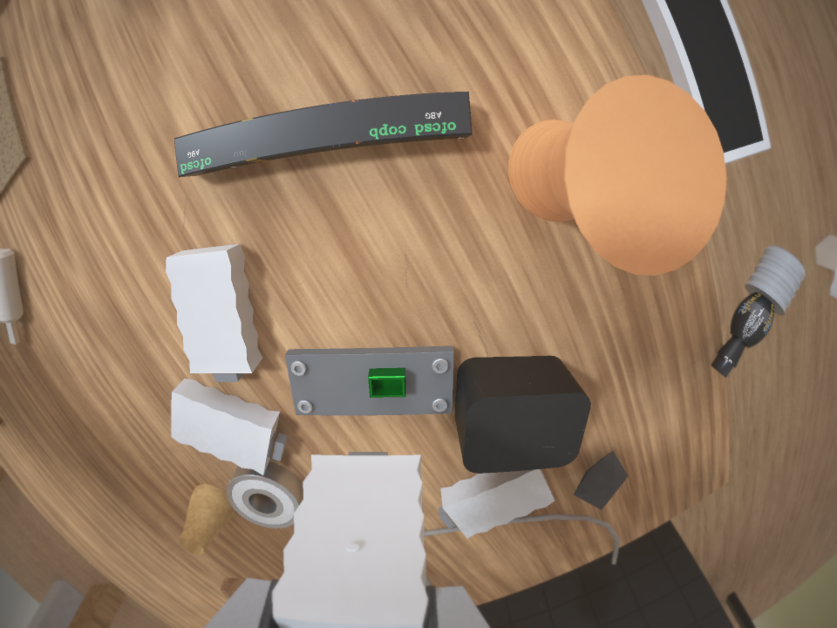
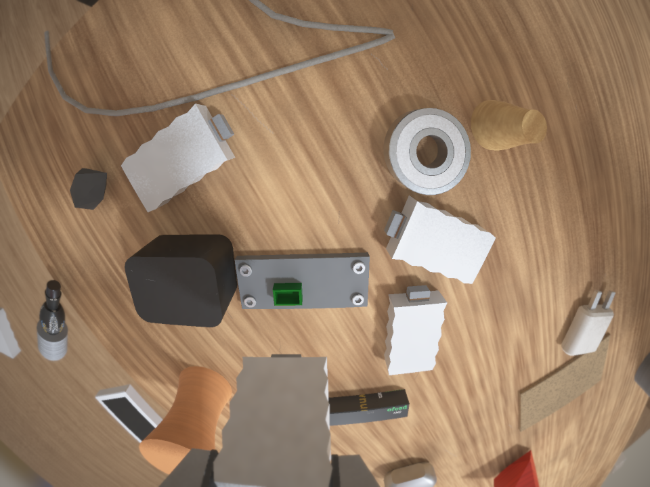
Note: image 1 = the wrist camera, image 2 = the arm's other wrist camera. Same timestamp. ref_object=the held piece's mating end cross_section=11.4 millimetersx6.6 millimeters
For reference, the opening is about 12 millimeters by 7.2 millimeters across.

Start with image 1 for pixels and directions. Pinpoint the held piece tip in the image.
(369, 459)
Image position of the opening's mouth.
(387, 387)
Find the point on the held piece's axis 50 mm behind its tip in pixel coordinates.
(352, 611)
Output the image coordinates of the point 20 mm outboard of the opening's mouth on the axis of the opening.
(384, 416)
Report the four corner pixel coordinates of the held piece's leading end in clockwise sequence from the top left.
(349, 451), (386, 451), (388, 467), (352, 467)
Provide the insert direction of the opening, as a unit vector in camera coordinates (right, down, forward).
[-0.03, -0.34, 0.94]
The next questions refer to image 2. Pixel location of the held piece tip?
(287, 360)
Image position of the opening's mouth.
(287, 297)
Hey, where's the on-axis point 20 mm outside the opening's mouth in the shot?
(283, 320)
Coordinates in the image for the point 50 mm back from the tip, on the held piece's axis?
(275, 477)
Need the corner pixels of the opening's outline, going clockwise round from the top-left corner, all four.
(275, 291), (298, 291), (299, 303), (276, 304)
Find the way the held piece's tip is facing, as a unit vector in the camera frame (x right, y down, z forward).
[-0.03, -0.34, 0.94]
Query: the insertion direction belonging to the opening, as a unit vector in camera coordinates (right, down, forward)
[-0.03, -0.34, 0.94]
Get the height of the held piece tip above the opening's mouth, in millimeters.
45.3 mm
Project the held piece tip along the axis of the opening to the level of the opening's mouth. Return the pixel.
(294, 300)
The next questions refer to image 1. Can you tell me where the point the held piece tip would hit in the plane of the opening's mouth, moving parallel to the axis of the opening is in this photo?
(378, 383)
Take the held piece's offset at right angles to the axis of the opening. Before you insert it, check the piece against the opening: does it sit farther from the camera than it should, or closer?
Closer
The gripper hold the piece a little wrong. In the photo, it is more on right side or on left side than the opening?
Left side
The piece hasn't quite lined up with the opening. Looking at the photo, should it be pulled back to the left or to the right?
It should be pulled back to the right.
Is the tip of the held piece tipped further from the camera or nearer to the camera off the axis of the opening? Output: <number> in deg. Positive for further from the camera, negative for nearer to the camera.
0
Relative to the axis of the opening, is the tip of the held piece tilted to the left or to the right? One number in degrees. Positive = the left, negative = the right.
0
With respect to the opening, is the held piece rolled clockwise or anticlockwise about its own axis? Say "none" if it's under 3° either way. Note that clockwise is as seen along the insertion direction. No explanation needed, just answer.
none
